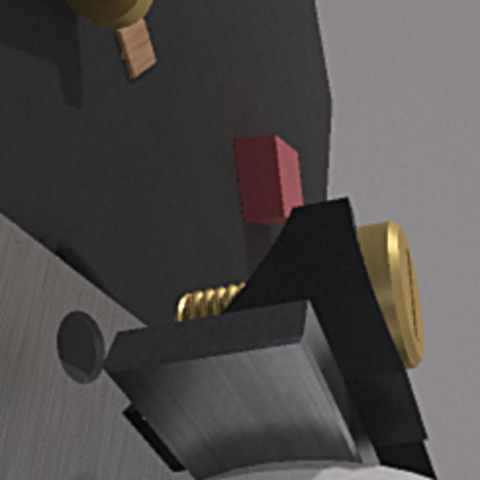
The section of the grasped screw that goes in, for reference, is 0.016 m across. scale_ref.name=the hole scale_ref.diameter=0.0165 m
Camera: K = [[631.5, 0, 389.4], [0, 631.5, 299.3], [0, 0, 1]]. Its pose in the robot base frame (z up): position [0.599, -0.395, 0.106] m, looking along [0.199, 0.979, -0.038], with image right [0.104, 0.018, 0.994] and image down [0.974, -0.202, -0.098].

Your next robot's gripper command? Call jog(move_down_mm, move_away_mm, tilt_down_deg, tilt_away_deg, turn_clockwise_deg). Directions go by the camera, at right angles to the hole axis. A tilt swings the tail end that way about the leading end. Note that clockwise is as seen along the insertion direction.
jog(0.0, 0.0, 0, 0, 0)

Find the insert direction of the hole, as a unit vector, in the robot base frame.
[0.09, 0.10, -0.99]

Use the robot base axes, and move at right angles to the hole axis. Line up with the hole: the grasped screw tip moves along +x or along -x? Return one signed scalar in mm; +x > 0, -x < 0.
0

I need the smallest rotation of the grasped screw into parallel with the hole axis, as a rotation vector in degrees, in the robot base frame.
[0, 0, 0]

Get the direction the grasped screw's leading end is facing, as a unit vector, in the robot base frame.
[0.09, 0.10, -0.99]
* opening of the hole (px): [82, 347]
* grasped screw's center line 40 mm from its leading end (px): [372, 299]
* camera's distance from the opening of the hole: 15.6 cm
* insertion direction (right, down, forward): [-0.97, 0.16, 0.15]
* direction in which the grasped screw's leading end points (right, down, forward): [-0.98, 0.16, 0.15]
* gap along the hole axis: 26 mm
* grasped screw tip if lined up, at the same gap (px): [192, 328]
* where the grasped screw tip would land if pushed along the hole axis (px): [82, 347]
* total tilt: 0.1°
